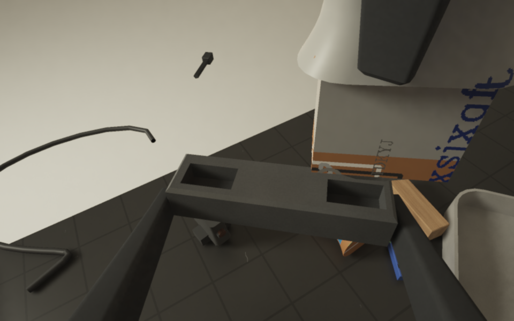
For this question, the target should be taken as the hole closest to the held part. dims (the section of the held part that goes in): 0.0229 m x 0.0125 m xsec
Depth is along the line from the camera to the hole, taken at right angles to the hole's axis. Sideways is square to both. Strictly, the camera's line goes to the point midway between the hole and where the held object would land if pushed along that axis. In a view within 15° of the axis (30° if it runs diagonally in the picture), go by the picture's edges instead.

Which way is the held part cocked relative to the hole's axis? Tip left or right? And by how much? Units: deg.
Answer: 0°

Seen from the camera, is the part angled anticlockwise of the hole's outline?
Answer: Yes

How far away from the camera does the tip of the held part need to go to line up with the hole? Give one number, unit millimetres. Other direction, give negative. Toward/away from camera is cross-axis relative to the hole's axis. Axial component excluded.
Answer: 0.2

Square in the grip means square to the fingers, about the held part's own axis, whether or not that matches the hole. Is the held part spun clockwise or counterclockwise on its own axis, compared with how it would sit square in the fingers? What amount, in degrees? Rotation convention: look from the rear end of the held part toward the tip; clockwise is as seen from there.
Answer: counterclockwise, 29°

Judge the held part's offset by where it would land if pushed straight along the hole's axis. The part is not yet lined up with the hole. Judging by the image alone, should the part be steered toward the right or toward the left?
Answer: Toward the left

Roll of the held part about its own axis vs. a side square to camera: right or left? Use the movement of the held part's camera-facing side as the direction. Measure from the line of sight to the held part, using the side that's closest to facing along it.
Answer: right
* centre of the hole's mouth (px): (355, 193)
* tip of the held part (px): (368, 174)
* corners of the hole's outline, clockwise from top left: (327, 179), (383, 185), (386, 209), (326, 201)
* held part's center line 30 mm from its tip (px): (388, 108)
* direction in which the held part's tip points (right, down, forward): [0.04, 0.73, 0.68]
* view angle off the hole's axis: 43°
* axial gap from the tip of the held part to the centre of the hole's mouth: 12.4 mm
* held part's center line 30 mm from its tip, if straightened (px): (388, 108)
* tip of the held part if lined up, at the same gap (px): (361, 172)
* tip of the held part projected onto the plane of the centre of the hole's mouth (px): (362, 195)
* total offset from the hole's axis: 2.9 mm
